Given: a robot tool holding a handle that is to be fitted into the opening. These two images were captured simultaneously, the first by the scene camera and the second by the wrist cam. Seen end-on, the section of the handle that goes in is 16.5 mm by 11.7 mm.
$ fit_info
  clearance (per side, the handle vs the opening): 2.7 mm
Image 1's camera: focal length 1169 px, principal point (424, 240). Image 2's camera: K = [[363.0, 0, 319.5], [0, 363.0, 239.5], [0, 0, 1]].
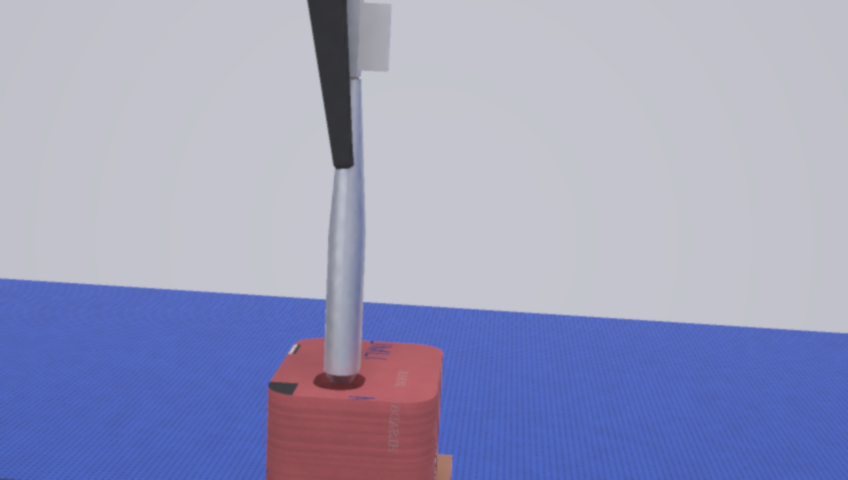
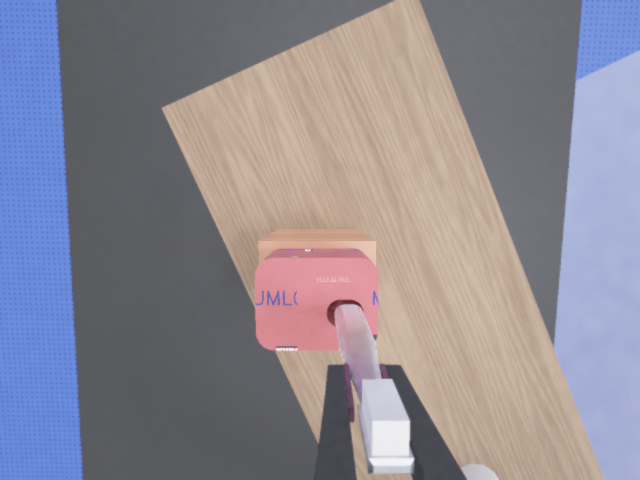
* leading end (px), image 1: (341, 379)
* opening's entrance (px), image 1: (339, 380)
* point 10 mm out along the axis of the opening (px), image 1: (340, 351)
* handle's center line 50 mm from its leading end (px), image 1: (347, 232)
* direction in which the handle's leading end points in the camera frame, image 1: [-0.05, 0.98, 0.18]
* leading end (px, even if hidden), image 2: (348, 312)
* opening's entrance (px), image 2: (345, 313)
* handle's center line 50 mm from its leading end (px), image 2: (357, 345)
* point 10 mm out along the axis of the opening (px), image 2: (346, 318)
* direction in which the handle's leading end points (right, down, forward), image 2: [-0.01, -0.10, 0.99]
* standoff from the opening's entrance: 0.8 mm
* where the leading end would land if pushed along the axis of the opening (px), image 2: (347, 311)
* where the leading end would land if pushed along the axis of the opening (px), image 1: (341, 382)
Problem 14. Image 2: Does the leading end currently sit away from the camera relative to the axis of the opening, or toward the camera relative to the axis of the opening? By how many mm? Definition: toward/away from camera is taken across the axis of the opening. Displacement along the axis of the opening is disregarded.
toward, 0.6 mm
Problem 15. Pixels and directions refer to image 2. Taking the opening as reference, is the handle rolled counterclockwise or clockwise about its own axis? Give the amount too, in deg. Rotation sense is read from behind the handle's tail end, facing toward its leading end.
0°
